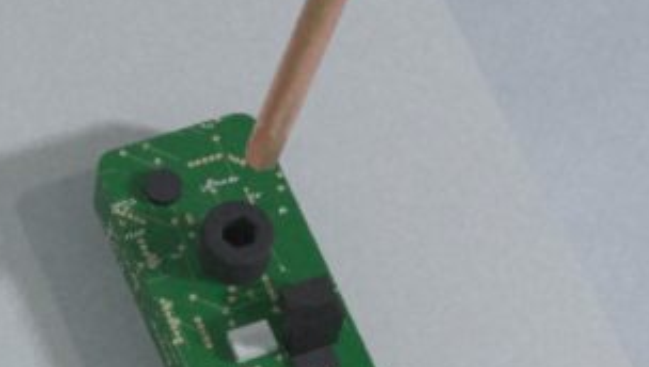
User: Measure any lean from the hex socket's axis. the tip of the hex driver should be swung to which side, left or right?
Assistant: right

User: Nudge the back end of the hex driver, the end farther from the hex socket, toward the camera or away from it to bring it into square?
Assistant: Toward the camera

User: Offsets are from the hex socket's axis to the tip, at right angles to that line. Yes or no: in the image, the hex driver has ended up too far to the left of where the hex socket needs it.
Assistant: No

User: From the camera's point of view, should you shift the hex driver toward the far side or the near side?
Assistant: The far side
